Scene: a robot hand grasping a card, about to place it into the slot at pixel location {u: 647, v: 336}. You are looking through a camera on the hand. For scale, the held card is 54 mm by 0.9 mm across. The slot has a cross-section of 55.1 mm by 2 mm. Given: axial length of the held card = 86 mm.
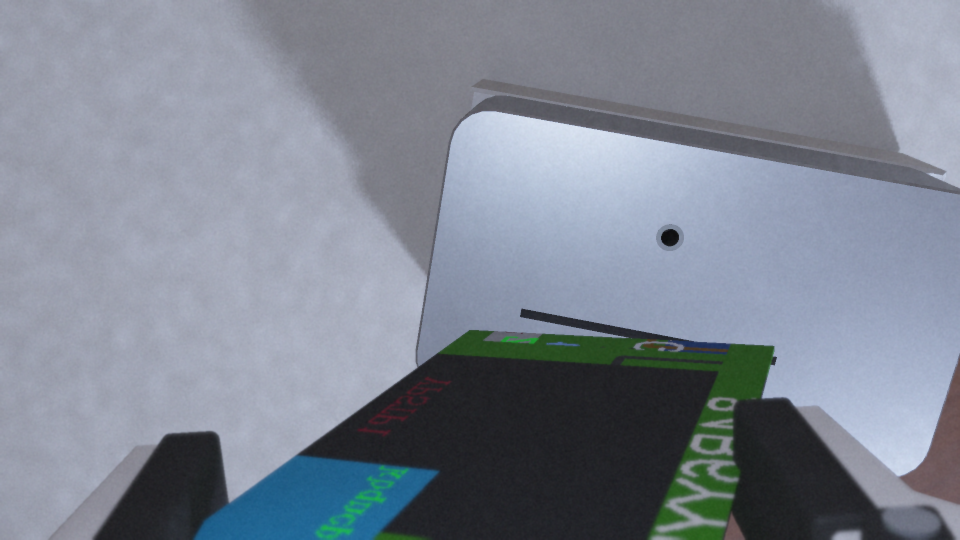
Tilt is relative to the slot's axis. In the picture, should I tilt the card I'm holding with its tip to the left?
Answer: Yes
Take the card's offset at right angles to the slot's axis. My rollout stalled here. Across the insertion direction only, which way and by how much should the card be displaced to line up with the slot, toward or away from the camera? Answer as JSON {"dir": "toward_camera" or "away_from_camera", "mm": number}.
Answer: {"dir": "away_from_camera", "mm": 13.0}
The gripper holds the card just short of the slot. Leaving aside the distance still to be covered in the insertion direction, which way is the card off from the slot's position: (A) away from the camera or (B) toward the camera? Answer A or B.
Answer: B
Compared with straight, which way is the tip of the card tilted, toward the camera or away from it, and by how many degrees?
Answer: Away from the camera, 5.0°
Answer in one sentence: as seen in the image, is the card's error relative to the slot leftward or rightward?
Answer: Its error is leftward.
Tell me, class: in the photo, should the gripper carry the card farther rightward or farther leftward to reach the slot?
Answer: It should carry it farther rightward.
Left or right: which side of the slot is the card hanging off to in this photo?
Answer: left
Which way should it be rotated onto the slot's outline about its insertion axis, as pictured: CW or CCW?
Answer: CW
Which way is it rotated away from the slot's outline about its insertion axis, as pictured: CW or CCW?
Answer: CCW
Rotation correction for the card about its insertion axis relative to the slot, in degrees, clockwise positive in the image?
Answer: +12.9
